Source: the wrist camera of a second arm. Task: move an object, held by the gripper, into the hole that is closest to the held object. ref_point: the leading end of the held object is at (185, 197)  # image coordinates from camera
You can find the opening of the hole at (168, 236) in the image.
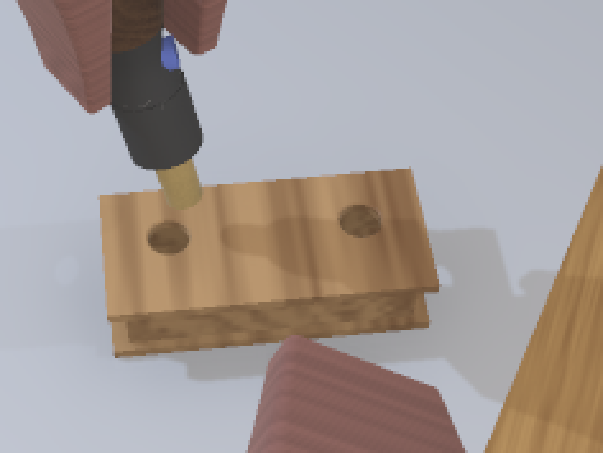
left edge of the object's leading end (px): (167, 201)
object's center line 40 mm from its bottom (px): (126, 29)
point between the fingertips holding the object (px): (131, 58)
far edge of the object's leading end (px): (184, 185)
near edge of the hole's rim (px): (169, 253)
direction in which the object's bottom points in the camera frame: [0.22, 0.60, 0.77]
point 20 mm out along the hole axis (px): (163, 174)
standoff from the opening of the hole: 10 mm

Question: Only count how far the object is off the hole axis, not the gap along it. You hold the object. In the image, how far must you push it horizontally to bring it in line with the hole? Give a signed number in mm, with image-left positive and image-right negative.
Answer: +4 mm

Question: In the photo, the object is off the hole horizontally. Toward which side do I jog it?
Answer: The left side

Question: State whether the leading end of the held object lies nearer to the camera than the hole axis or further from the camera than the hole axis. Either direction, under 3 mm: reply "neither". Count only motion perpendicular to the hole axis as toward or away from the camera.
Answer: neither

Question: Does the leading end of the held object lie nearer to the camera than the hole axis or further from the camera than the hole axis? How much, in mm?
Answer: further, 2 mm

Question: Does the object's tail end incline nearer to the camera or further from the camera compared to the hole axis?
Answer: further
